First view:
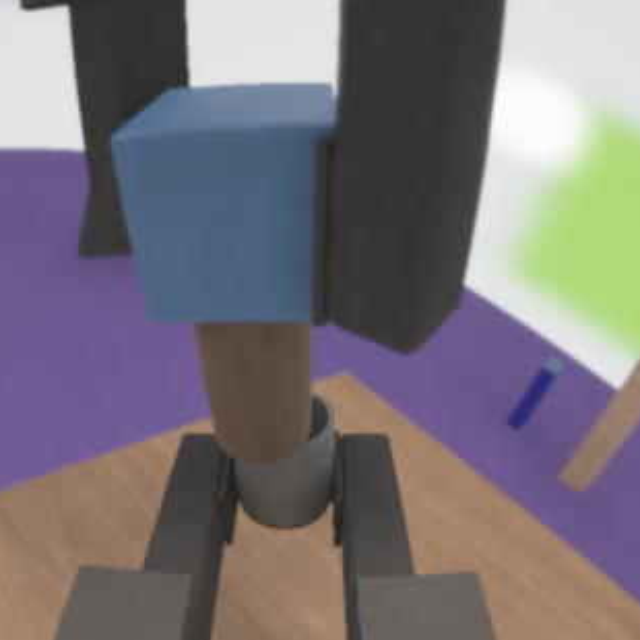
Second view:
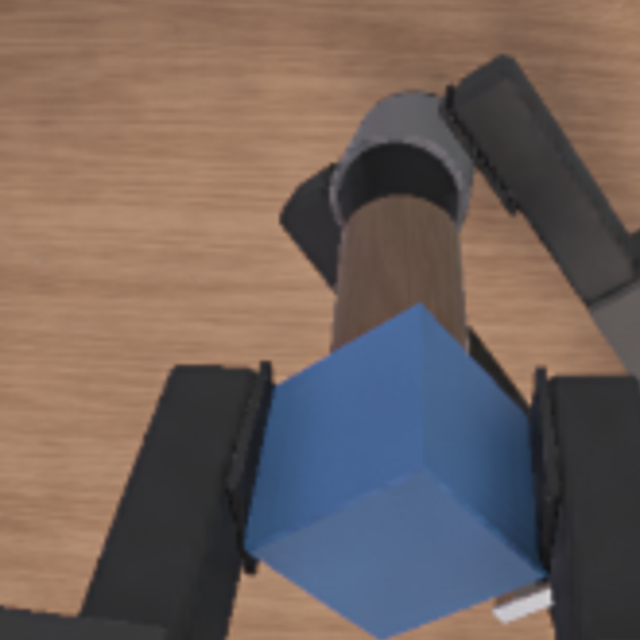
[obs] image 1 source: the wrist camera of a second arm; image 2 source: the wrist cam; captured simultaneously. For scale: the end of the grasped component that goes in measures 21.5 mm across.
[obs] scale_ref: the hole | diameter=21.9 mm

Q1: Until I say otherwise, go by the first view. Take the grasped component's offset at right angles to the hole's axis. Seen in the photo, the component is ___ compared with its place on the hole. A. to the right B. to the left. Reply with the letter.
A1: B
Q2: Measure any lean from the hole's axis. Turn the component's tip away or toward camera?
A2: toward
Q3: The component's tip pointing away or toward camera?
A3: away
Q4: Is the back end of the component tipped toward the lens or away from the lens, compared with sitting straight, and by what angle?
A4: Toward the lens, 12°
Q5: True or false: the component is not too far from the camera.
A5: True
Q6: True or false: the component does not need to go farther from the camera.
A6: False
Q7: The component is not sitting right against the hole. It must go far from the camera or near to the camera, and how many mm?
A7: Far from the camera, by 6.3 mm.
